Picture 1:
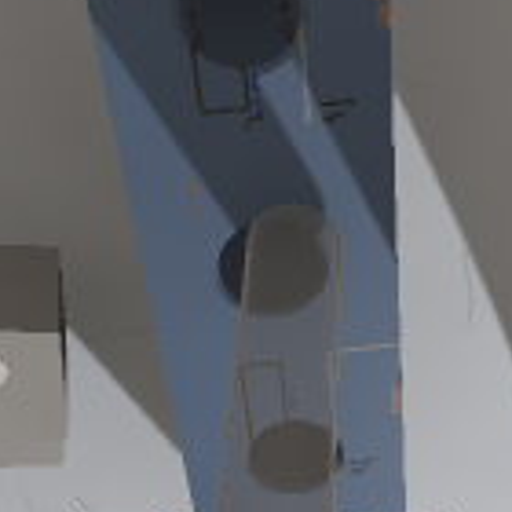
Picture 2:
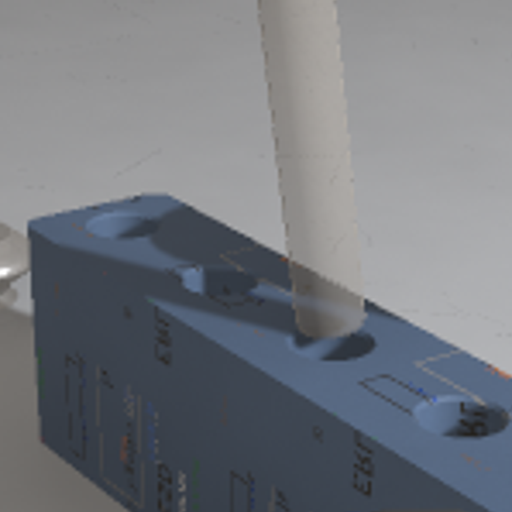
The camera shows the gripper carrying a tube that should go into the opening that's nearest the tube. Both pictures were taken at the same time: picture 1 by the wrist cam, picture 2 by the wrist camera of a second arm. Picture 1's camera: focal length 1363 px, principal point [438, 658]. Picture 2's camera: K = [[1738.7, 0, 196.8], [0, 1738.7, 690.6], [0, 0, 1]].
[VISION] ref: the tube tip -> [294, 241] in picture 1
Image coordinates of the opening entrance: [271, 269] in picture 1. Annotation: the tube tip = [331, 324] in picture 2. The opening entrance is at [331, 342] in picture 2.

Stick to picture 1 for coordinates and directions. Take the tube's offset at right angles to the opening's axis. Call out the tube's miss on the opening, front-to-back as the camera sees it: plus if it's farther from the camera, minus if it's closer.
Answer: -4.2 mm
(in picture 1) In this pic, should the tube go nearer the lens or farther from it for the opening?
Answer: Farther
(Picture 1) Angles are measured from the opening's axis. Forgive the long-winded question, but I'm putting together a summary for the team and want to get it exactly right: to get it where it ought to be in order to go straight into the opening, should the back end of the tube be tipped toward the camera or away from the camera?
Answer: Away
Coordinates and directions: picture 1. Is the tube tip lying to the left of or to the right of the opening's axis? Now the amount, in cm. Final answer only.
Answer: 0.34 cm right
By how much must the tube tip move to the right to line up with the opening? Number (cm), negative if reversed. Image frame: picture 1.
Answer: -0.34
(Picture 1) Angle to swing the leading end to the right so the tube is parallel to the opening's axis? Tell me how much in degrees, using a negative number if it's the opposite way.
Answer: -8
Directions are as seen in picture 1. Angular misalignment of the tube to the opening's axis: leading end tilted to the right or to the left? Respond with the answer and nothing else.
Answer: right
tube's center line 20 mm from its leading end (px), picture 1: [288, 337]
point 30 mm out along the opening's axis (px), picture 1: [295, 428]
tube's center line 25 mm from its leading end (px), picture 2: [315, 181]
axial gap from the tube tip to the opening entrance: 0.09 cm
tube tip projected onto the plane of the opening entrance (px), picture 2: [331, 329]
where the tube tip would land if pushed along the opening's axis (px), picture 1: [293, 237]
